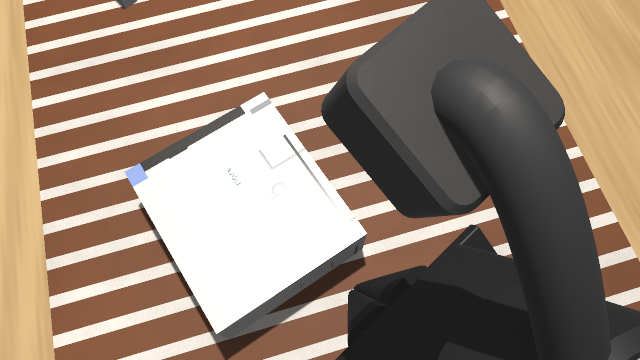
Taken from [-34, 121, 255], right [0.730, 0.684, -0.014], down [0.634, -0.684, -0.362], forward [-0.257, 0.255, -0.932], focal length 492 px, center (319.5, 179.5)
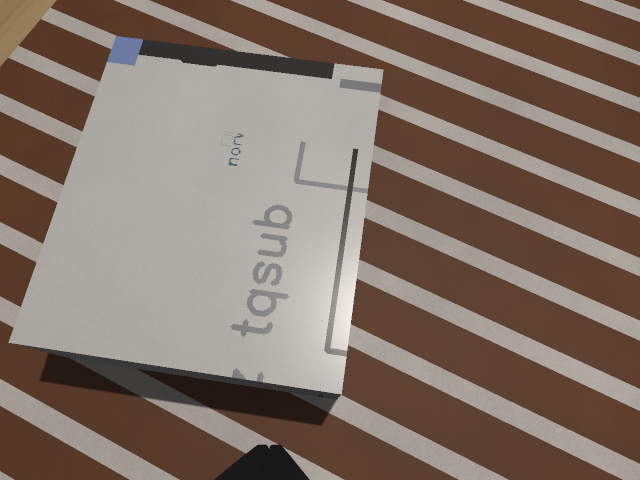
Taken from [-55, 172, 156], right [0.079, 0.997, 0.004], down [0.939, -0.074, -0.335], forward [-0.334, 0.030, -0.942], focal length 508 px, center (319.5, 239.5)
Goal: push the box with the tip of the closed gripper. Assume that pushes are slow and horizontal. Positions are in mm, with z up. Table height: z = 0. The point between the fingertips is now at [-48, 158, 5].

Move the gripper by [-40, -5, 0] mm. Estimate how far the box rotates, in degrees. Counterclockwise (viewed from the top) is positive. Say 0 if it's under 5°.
0

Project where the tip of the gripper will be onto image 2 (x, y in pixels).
[245, 310]

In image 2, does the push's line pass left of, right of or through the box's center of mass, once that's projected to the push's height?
Through it

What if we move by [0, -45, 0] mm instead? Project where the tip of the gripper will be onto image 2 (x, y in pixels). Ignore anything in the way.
[103, 467]
